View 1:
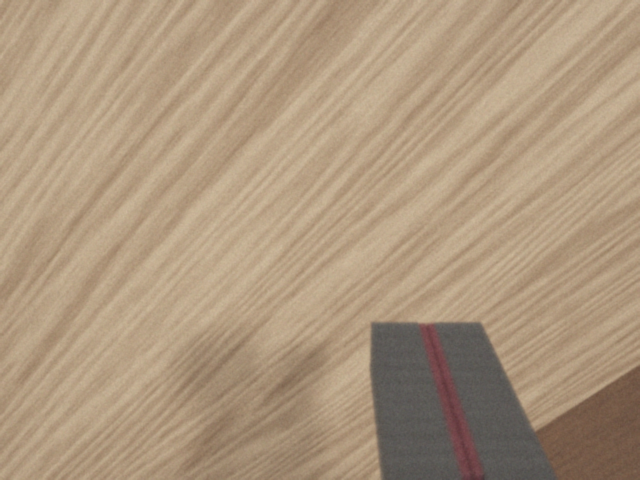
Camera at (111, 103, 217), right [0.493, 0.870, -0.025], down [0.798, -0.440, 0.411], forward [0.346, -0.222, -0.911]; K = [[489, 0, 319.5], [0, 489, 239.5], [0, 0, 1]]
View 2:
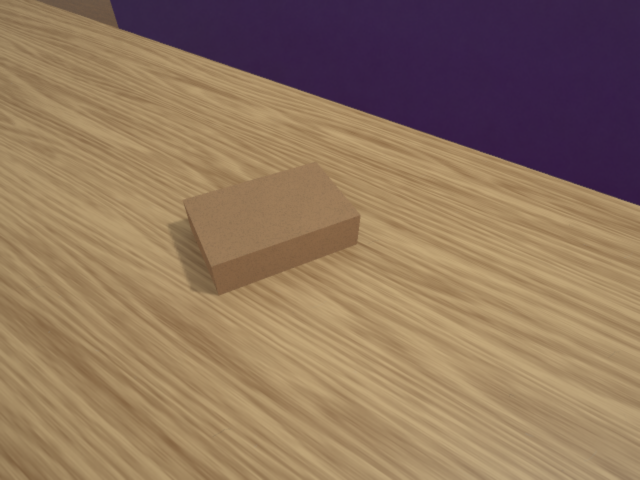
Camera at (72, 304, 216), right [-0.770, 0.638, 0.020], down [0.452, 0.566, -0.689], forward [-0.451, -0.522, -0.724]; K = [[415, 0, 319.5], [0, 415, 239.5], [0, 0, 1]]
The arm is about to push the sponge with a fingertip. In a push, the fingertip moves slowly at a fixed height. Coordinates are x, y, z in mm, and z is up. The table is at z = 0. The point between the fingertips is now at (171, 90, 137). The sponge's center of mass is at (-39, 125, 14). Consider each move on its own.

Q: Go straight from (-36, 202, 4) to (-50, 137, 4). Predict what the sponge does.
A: It slides, and turns counterclockwise by about 20° (seen from above).

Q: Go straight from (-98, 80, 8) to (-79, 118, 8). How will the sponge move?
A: It slides, and turns clockwise by about 20° (seen from above).

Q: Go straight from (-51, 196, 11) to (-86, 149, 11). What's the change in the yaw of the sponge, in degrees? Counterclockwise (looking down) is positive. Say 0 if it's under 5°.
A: 24

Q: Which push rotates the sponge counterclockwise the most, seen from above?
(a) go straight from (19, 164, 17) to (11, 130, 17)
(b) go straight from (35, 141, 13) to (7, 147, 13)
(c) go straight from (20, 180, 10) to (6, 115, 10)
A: (b)

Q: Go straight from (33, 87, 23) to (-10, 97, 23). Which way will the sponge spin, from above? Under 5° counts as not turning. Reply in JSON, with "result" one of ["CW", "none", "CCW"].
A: {"result": "CW"}
